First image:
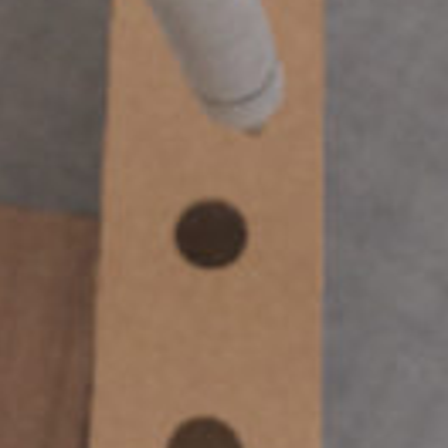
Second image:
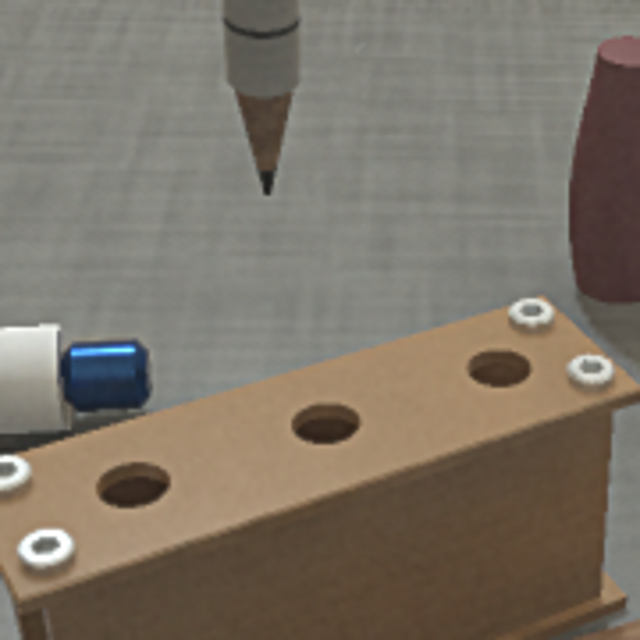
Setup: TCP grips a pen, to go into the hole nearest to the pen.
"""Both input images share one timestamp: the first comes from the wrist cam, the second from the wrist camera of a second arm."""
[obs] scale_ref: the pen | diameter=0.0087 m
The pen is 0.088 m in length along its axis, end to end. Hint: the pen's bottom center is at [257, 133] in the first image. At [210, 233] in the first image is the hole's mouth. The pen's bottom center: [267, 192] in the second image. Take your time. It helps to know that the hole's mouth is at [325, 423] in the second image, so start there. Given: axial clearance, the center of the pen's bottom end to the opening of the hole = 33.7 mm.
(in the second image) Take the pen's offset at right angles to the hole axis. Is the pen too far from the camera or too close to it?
Too far from the camera, by 3 mm.
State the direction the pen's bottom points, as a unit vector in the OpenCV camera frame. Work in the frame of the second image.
[-0.11, 0.71, 0.70]
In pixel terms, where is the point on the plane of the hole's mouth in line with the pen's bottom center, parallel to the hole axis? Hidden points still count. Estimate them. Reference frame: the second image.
[285, 410]
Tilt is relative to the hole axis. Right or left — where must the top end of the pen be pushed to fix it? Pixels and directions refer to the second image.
It must be pushed to the left.
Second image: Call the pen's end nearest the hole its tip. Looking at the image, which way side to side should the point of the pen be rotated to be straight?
Right
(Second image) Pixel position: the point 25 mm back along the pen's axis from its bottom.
[261, 12]
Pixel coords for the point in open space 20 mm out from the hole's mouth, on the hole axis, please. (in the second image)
[317, 298]
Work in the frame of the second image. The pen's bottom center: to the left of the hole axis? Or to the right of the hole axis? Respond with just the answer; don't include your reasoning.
Left
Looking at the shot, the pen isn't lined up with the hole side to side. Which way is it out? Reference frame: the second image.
Left
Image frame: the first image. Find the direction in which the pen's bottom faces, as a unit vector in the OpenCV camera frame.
[0.20, 0.31, 0.93]
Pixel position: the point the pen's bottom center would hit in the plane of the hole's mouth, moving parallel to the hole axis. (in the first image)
[253, 206]
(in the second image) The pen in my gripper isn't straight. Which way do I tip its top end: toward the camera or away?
Away from the camera.
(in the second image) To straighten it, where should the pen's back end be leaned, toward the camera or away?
It should be leaned away from the camera.
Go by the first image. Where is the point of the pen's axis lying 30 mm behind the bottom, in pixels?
[220, 39]
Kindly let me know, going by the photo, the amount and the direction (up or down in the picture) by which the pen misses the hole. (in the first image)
Up, 3 mm
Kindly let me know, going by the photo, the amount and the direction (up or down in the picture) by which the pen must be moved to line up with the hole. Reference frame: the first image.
Down, 3 mm
